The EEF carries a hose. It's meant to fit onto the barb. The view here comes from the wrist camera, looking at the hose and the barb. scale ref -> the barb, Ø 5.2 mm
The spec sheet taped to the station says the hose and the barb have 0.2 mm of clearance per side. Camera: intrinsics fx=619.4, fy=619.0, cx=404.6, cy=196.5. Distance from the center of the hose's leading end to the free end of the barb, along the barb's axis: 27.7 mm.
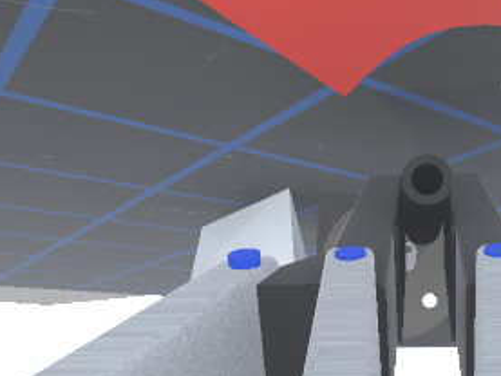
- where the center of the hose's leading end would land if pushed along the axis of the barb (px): [419, 248]
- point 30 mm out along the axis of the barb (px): [409, 226]
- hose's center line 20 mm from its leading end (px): [424, 212]
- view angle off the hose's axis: 10°
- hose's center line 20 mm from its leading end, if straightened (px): [425, 208]
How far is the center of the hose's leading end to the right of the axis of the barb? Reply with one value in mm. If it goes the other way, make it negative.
3.3
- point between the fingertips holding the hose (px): [424, 221]
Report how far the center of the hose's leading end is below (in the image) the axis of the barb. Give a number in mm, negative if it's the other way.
-0.3
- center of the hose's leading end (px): [422, 227]
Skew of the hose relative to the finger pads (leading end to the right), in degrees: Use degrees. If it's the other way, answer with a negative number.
-1
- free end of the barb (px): [408, 248]
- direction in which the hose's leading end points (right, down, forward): [0.01, 0.22, 0.98]
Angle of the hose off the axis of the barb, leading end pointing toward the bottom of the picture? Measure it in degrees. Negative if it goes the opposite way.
-3
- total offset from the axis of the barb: 3.3 mm
